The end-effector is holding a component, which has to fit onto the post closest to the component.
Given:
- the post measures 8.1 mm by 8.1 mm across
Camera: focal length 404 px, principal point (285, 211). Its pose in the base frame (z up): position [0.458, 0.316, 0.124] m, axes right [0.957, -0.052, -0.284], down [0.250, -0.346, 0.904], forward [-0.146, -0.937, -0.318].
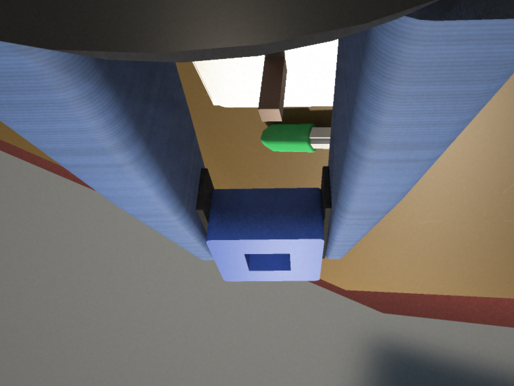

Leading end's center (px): (269, 214)
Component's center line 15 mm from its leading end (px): (268, 258)
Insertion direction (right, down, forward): [0.08, -0.93, 0.36]
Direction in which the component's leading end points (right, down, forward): [0.00, -0.87, 0.50]
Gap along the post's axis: 45.5 mm
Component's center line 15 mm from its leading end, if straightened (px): (264, 261)
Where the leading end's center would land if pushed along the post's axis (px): (282, 96)
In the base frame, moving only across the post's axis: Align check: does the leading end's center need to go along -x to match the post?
Yes
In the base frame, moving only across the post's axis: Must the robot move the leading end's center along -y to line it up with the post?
Yes
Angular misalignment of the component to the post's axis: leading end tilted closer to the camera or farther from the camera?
Farther
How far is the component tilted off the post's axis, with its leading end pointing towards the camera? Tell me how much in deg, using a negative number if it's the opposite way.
-9
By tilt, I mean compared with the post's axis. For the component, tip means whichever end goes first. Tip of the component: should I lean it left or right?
Right.
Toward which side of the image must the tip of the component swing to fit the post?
Right
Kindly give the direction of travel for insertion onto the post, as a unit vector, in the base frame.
[-0.20, -0.02, -0.98]
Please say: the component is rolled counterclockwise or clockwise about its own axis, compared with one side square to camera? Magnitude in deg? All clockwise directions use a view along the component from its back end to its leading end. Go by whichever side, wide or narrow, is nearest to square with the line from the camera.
Counterclockwise, 4°
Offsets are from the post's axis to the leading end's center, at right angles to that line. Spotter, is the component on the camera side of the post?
Yes
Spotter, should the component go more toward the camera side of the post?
No
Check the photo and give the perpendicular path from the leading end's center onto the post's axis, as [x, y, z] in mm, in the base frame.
[-5.2, -12.2, 1.3]
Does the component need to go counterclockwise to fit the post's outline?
Yes
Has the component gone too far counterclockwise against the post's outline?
No
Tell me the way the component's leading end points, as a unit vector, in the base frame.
[-0.29, -0.16, -0.94]
